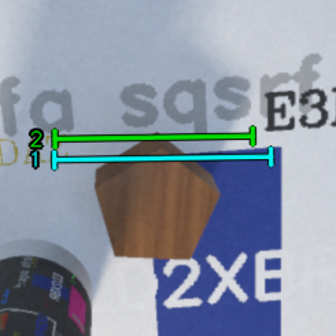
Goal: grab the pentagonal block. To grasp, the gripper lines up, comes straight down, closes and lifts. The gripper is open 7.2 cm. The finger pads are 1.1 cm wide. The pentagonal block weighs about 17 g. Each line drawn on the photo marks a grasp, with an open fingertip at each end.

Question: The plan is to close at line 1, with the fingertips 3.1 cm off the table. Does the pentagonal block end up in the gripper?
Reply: No
